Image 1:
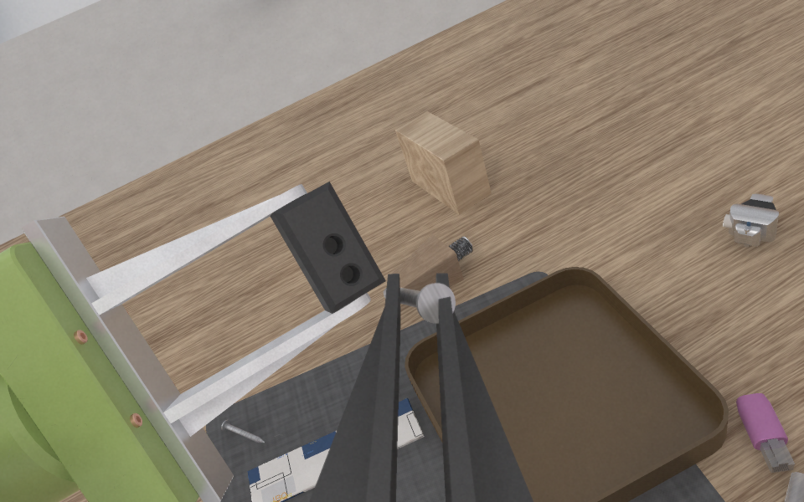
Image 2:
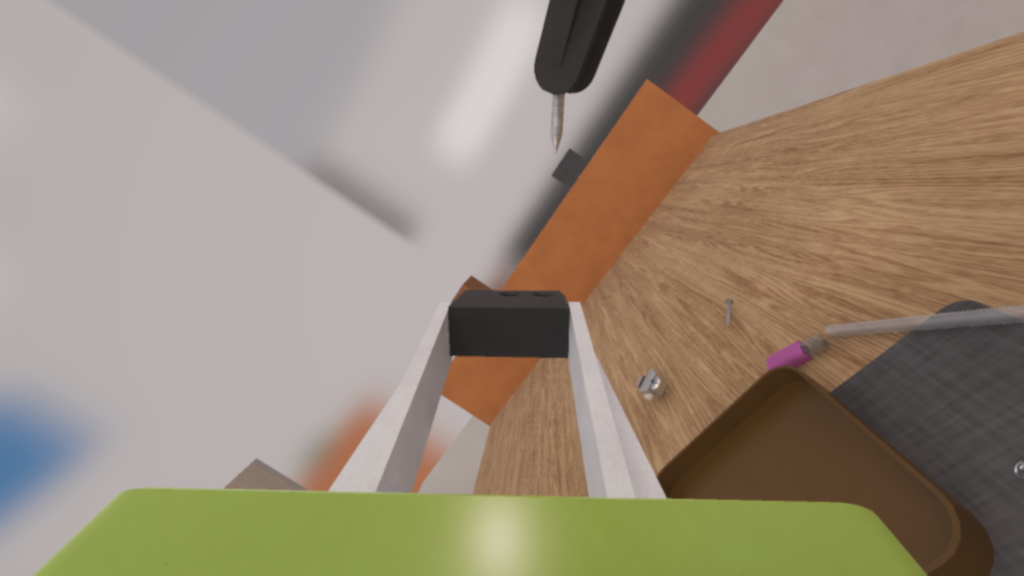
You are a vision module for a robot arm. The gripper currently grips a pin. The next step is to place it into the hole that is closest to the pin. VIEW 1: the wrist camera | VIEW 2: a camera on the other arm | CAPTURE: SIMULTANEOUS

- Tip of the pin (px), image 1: (384, 292)
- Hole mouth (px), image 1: (351, 274)
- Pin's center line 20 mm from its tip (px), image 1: (407, 297)
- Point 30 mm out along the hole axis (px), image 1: (369, 275)
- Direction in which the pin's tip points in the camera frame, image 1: [-0.31, 0.00, 0.95]
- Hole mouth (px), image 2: (542, 294)
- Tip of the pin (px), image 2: (555, 153)
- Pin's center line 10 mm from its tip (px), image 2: (557, 122)
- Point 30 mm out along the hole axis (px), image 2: (543, 209)
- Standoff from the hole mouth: 48.4 mm
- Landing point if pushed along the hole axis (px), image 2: (553, 295)
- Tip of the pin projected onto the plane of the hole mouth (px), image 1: (352, 286)

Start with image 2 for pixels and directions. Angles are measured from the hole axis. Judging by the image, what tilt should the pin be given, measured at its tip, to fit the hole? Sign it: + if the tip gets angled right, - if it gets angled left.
3°

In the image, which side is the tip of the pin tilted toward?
Left

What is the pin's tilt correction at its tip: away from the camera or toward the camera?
The tip needs 2° away from the camera.

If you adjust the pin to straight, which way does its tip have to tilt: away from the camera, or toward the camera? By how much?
Away from the camera, 2 degrees

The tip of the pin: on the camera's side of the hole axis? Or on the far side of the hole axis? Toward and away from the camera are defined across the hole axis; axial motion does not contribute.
Camera's side

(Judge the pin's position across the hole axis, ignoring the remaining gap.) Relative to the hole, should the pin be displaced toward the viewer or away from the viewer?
Away from the viewer
